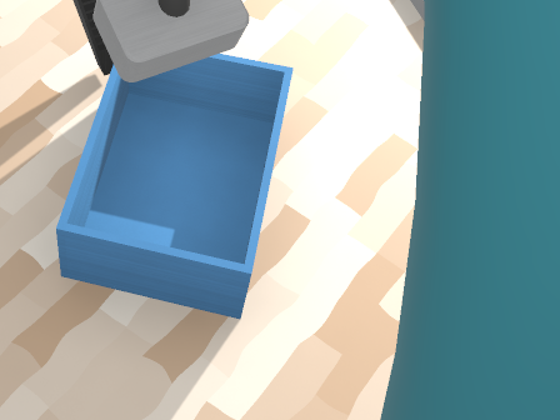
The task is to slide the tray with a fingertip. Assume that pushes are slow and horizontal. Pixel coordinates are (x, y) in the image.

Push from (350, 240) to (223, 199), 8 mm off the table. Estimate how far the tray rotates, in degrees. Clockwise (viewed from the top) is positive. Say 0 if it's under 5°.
0
